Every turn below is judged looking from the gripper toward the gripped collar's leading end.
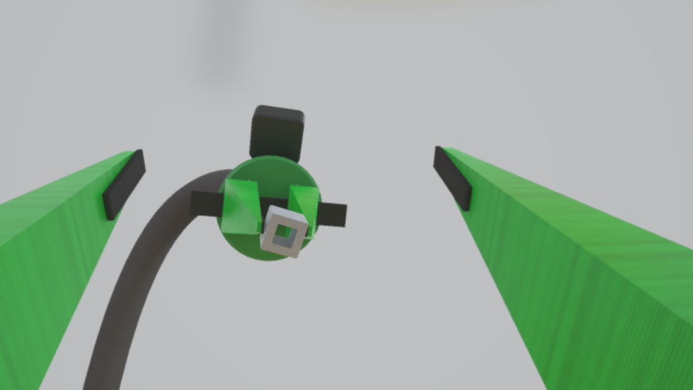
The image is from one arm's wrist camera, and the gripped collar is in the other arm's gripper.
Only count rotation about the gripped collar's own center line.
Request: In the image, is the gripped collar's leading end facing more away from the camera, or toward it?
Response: Toward

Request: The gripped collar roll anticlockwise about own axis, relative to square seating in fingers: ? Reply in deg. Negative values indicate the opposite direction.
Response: +12
